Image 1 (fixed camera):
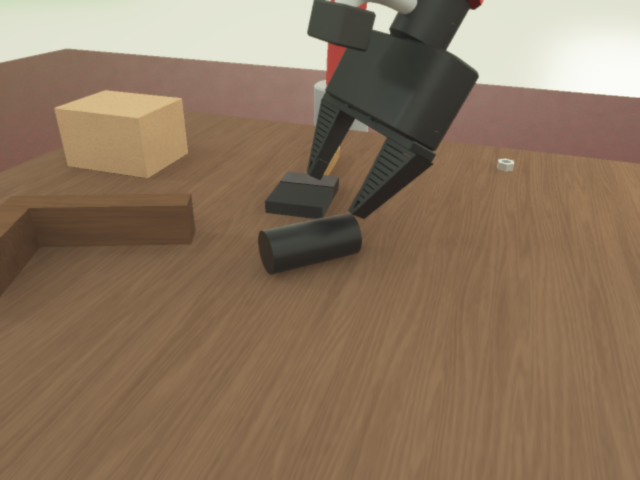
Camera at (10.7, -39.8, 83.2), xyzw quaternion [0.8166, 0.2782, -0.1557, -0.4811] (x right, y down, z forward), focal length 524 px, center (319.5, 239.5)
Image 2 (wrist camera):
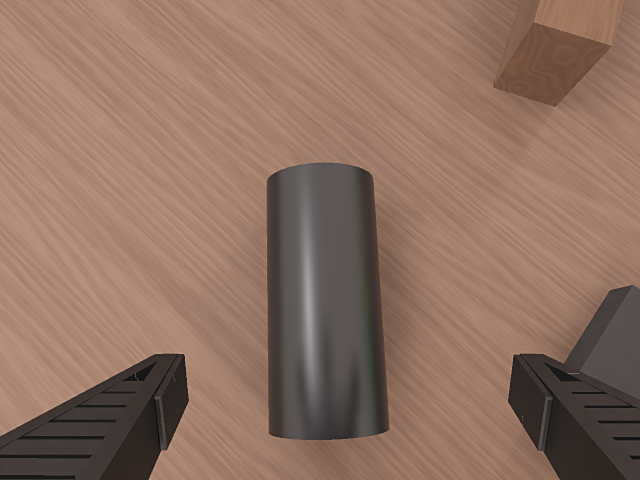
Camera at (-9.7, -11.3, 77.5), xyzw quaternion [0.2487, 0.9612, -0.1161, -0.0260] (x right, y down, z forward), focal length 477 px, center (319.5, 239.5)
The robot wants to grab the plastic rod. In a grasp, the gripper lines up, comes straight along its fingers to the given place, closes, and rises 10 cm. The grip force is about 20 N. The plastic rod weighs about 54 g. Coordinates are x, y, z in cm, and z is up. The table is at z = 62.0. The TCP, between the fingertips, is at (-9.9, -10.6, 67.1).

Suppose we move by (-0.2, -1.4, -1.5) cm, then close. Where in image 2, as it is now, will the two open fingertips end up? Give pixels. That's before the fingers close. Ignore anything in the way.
(187, 319) and (461, 319)

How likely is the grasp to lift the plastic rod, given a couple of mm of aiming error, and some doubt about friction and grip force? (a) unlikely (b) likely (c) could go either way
a

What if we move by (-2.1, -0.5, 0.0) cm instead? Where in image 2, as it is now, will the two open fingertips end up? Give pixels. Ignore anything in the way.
(265, 310) and (578, 310)
